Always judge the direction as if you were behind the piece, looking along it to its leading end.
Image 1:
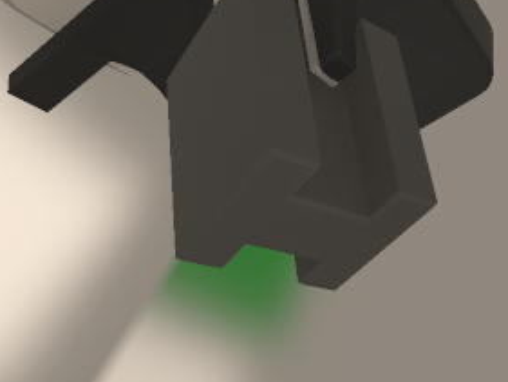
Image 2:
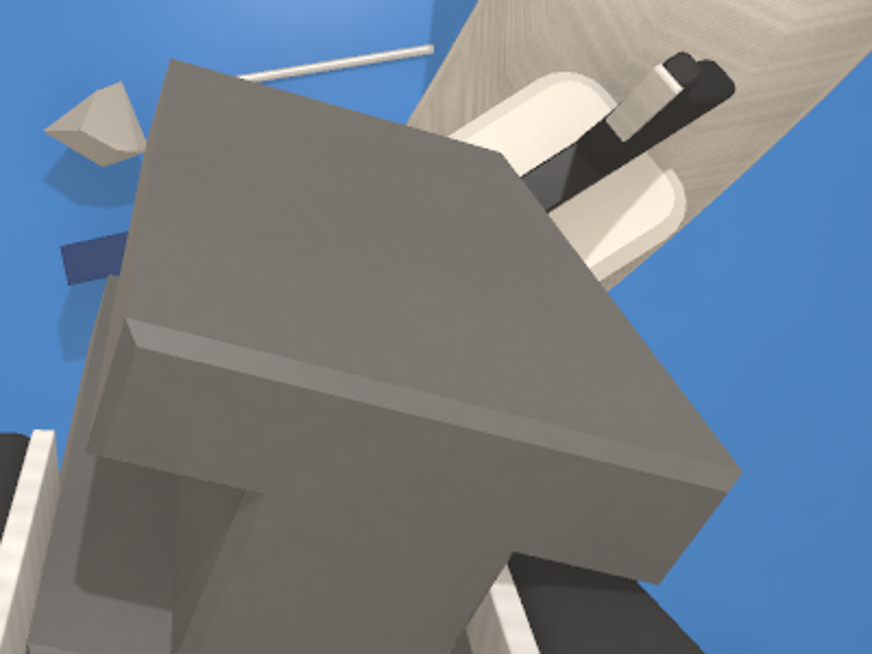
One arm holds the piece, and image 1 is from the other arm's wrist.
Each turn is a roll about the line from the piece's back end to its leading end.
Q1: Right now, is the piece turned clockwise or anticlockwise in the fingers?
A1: Clockwise
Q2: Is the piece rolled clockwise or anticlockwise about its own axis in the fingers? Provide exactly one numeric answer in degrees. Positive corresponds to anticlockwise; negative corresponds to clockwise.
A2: -16
